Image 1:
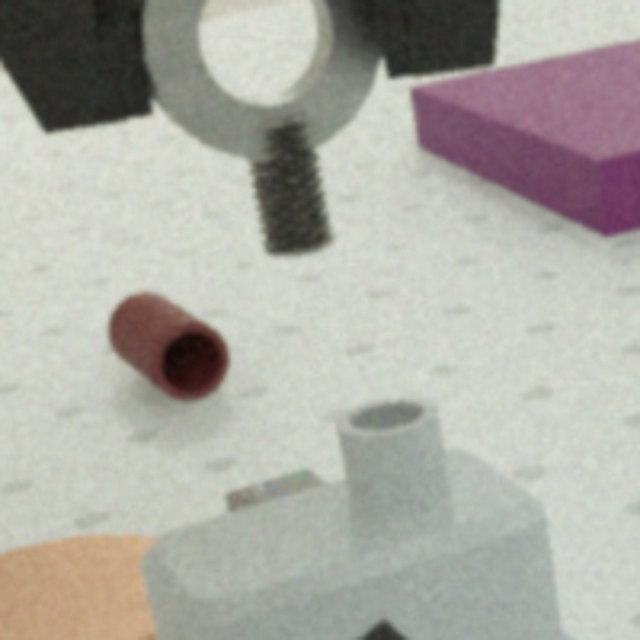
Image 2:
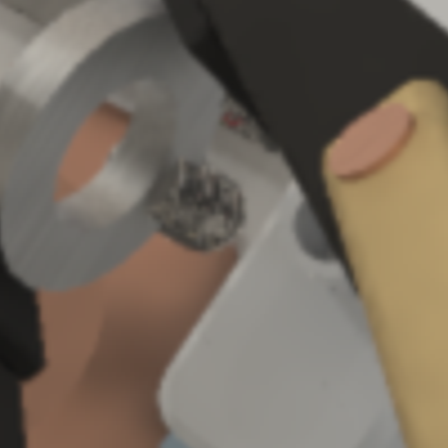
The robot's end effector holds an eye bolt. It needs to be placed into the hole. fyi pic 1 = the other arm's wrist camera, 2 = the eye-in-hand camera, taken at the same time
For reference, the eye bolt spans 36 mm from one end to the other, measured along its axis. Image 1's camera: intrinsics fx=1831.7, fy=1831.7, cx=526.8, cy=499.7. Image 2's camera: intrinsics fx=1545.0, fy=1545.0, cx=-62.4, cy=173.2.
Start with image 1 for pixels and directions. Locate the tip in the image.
[299, 248]
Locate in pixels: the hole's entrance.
[386, 416]
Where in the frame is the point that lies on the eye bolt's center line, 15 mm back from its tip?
[274, 109]
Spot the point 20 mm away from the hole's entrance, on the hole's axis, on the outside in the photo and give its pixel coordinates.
[357, 245]
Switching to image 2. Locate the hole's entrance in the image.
[333, 222]
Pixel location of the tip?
[208, 213]
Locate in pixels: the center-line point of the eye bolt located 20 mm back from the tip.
[113, 153]
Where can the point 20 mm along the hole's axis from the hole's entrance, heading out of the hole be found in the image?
[261, 169]
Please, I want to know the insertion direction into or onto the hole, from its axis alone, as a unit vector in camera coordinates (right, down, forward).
[0.54, 0.27, 0.80]
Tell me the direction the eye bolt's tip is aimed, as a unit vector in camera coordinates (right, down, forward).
[0.54, 0.27, 0.80]
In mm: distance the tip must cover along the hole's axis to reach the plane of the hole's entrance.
21 mm
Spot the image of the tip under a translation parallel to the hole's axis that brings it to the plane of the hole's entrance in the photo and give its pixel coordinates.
[288, 262]
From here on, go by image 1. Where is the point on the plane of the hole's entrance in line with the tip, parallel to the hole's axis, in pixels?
[332, 426]
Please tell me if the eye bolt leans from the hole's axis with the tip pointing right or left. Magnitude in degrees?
0°
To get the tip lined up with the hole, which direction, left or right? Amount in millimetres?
6 mm right
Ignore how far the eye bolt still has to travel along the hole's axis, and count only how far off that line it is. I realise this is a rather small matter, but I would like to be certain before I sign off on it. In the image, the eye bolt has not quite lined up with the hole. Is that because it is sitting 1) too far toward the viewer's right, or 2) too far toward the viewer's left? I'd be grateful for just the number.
2
